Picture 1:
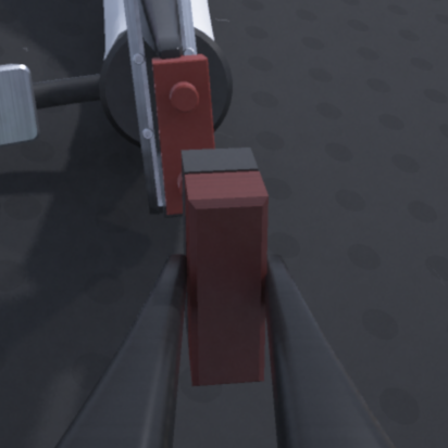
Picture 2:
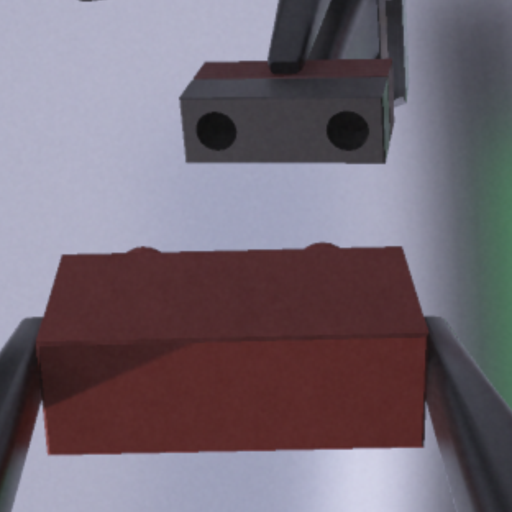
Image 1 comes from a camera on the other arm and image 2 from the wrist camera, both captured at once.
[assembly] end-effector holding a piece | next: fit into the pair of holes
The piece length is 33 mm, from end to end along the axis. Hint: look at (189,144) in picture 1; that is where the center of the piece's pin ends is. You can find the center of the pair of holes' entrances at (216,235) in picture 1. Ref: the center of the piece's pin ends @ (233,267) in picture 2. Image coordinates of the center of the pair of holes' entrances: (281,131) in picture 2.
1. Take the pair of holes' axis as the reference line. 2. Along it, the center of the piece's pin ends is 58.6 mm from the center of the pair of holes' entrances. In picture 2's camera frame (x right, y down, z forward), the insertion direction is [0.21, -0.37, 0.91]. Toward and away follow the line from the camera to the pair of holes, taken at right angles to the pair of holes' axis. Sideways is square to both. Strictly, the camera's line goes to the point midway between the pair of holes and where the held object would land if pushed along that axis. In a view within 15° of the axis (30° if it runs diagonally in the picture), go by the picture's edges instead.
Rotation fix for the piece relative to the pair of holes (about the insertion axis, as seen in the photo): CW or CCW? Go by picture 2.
CCW
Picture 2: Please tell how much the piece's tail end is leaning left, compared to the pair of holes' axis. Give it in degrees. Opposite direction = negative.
-11
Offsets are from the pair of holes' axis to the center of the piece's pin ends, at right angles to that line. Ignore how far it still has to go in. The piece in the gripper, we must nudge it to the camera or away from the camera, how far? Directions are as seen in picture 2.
Away from the camera, 3.0 mm.
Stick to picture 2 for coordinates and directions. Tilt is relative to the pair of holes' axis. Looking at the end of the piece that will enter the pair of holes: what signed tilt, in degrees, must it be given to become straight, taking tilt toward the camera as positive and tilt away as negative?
5°
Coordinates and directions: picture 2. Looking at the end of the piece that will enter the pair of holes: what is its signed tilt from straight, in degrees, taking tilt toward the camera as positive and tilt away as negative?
-5°
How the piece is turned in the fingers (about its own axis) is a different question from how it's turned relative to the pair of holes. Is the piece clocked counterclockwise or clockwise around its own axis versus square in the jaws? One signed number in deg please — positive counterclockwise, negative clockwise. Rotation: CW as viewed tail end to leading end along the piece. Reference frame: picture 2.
1
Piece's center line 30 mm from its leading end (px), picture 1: (183,127)
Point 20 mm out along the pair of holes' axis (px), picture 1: (207,193)
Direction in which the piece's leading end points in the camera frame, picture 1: [0.10, 0.17, -0.98]
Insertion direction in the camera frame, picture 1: [0.11, 0.36, -0.92]
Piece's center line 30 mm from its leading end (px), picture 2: (233,384)
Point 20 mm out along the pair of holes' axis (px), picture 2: (262,172)
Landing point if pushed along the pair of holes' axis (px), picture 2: (295,121)
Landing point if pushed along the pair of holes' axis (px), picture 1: (207,247)
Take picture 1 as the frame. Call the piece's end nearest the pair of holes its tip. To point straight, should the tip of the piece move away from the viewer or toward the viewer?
away
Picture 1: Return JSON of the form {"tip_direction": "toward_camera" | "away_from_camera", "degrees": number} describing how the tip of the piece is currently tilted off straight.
{"tip_direction": "toward_camera", "degrees": 12}
